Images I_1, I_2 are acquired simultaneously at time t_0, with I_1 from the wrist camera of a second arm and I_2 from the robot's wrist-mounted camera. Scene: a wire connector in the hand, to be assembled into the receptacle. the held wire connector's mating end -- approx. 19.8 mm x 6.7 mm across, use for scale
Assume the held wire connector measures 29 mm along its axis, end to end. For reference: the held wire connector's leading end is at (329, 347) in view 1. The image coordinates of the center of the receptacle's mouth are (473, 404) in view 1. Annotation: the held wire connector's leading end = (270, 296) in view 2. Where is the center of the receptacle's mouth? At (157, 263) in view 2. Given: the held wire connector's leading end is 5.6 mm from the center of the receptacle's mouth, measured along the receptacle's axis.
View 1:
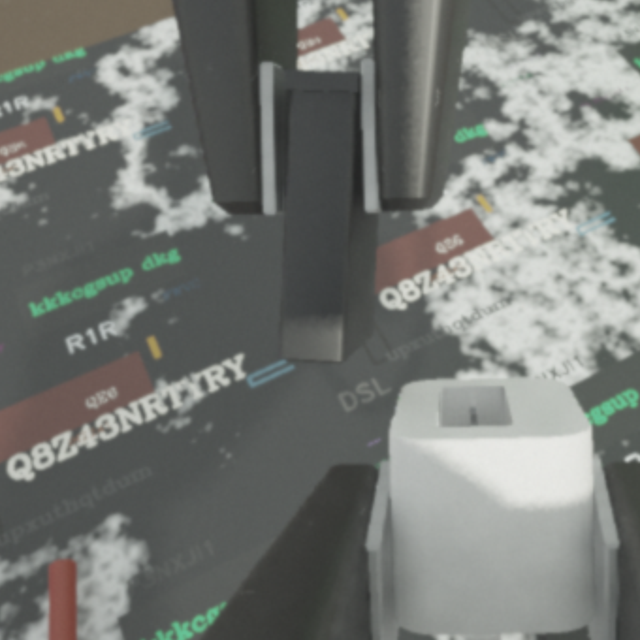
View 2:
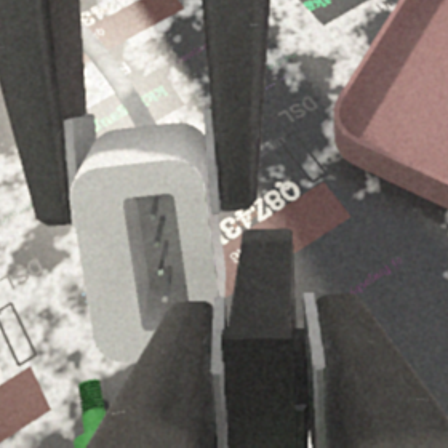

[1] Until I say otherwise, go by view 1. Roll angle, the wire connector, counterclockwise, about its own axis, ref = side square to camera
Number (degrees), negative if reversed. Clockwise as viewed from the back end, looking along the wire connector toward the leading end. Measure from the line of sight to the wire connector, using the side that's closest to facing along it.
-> -10
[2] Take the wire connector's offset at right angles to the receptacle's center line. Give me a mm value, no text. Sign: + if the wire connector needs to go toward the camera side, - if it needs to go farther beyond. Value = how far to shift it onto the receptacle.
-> 5
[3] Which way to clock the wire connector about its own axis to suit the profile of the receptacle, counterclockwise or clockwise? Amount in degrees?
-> Counterclockwise, 4 degrees
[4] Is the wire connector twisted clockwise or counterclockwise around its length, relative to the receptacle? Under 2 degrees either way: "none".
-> Clockwise
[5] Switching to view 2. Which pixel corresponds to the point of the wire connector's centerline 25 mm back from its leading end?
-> (262, 411)
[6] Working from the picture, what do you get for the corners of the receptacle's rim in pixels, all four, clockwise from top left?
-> (121, 198), (173, 192), (192, 326), (142, 331)
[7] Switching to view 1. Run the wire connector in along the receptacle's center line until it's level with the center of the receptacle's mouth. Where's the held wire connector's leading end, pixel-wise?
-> (330, 400)
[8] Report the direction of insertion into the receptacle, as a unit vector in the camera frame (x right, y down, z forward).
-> [0.02, 1.00, -0.02]
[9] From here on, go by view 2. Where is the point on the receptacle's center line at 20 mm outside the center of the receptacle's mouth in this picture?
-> (141, 339)
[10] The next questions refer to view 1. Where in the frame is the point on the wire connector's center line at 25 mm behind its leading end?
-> (339, 115)
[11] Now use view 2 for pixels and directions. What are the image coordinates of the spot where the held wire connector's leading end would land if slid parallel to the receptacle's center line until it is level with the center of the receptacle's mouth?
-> (269, 277)
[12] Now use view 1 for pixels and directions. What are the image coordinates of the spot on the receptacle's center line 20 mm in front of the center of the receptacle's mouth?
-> (469, 211)
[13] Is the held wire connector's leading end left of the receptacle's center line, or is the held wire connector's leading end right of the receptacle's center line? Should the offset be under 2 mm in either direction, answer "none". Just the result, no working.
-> Left
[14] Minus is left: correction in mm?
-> 15 mm
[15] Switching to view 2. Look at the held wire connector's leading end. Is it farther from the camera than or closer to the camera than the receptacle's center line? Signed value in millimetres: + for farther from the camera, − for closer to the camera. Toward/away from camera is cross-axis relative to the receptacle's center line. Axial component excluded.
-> 1
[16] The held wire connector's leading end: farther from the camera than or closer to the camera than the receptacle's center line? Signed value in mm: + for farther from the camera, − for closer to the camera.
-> 1
